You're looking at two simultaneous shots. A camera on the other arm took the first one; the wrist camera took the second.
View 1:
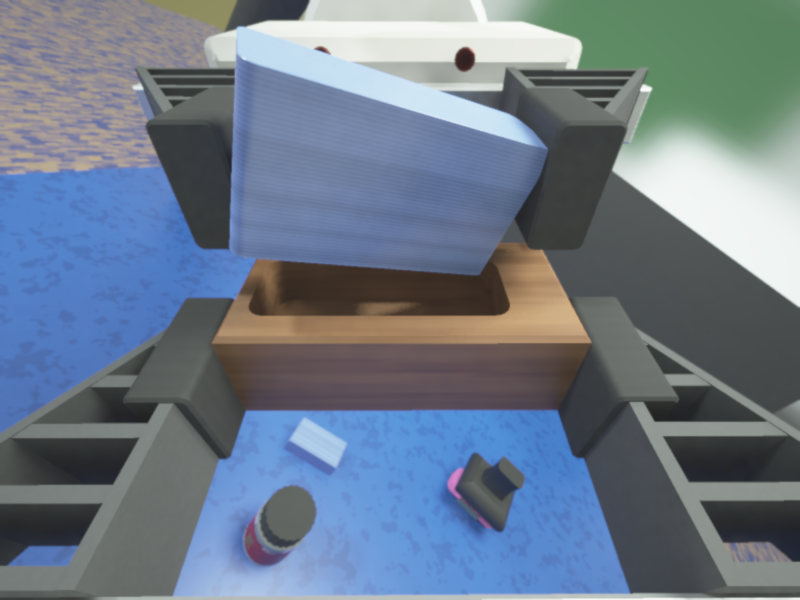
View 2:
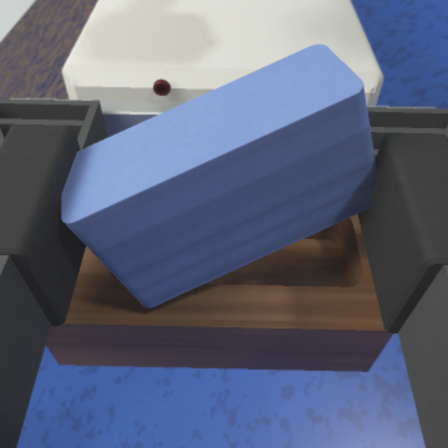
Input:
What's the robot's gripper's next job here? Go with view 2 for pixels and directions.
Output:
Tilt the gripped piece's back end 19.1° right, pivoting on its leading end. Twist it 17.8° clockwise, as seen from its back end. Shift the gripped piece 2.3 mm left and 1.4 mm away from the camera. Then push it straight in.

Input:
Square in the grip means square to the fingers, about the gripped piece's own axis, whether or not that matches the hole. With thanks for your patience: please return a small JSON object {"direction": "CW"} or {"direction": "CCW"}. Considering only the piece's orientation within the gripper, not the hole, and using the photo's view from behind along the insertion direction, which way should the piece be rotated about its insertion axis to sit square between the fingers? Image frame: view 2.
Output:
{"direction": "CW"}

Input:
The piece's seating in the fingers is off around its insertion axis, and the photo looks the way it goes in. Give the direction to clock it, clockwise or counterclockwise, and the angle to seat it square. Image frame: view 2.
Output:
clockwise, 17.6°
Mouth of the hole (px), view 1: (381,285)
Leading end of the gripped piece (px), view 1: (367,241)
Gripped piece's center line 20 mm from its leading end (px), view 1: (404,130)
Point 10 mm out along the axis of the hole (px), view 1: (378,240)
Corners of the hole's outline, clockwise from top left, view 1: (270,259), (494,259), (514,315), (243,316)
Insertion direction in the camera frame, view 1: [0.00, 0.75, 0.66]
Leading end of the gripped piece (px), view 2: (250,224)
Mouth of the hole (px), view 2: (236,243)
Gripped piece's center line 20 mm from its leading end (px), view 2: (213,148)
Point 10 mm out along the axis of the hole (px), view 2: (238,212)
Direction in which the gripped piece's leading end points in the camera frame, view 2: [0.31, 0.69, 0.65]
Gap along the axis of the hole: 8.7 mm
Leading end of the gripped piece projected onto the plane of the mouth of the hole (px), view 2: (248,250)
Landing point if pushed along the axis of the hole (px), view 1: (370,280)
